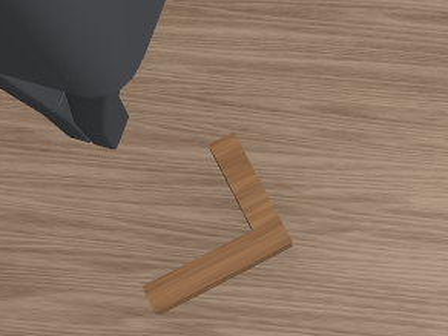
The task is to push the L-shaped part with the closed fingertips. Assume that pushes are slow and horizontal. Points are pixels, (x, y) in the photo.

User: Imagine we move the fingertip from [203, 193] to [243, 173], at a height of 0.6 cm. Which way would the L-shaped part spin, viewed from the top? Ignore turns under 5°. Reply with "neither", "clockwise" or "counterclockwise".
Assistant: clockwise

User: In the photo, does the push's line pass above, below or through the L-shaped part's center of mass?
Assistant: Above it

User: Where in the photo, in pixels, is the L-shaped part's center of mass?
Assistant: [229, 232]
